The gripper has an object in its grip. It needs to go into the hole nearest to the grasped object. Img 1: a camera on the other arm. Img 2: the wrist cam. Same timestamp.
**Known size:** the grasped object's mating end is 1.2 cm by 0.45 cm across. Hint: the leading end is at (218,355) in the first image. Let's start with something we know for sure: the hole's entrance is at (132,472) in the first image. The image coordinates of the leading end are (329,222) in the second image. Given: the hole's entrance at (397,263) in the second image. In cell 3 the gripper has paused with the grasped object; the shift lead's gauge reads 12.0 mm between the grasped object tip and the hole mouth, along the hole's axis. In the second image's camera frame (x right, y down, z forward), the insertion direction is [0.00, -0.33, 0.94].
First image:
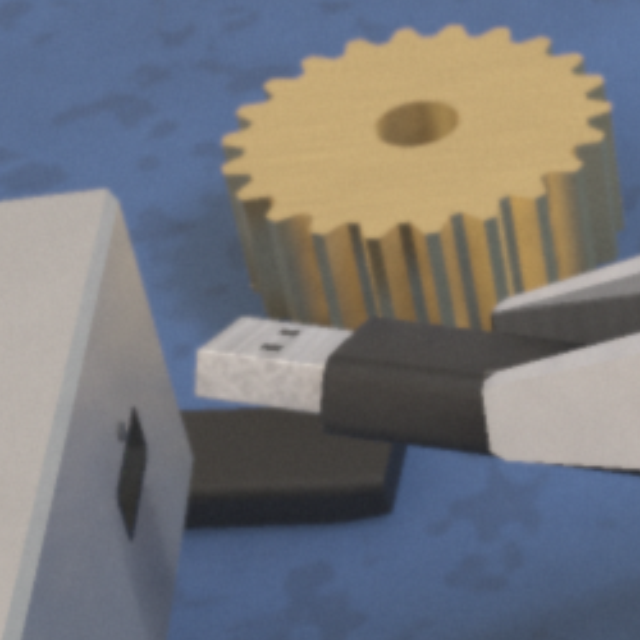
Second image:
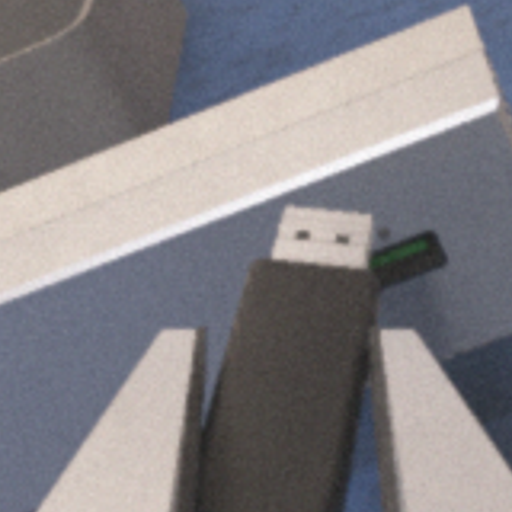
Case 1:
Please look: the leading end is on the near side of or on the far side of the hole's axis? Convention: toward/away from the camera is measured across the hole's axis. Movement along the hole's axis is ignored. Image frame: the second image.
Near side
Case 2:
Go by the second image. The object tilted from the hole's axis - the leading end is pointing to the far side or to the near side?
Near side
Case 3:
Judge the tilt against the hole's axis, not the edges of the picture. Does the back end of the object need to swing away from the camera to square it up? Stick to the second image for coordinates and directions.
No
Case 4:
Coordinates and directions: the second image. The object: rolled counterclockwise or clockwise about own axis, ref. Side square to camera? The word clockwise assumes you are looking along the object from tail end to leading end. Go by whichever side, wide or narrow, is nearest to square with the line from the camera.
Counterclockwise
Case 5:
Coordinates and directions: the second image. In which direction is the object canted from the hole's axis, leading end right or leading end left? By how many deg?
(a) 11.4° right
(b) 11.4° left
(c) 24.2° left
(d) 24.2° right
a
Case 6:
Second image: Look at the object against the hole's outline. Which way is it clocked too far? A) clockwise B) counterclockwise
A
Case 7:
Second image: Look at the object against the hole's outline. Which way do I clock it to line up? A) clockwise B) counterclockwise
B
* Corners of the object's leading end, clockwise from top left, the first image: (196,349), (241,315), (237,361), (193,397)
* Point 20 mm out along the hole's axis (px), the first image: (338,445)
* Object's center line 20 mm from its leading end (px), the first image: (431,383)
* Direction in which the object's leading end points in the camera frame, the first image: [-0.99, -0.12, 0.06]
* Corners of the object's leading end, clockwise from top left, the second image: (285,205), (373,213), (372,239), (286,230)
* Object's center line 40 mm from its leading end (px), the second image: (275,454)
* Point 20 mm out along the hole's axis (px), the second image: (408,338)
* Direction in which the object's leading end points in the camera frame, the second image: [0.17, -0.52, 0.83]
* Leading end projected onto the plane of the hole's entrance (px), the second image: (327,182)
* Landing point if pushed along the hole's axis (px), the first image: (85,372)
